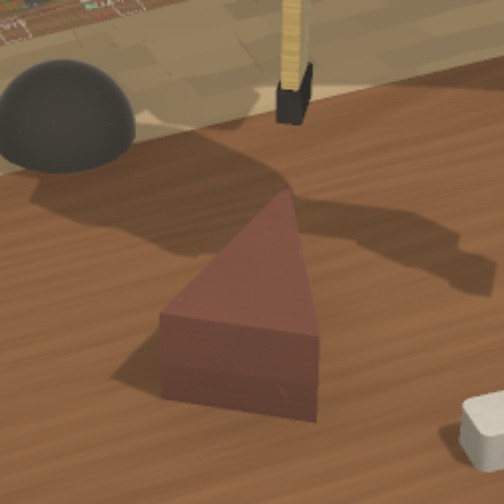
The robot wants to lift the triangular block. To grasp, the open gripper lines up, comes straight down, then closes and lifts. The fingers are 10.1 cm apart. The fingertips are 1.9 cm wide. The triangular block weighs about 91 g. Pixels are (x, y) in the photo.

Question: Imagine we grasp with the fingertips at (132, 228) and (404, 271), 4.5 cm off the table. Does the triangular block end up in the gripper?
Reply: No
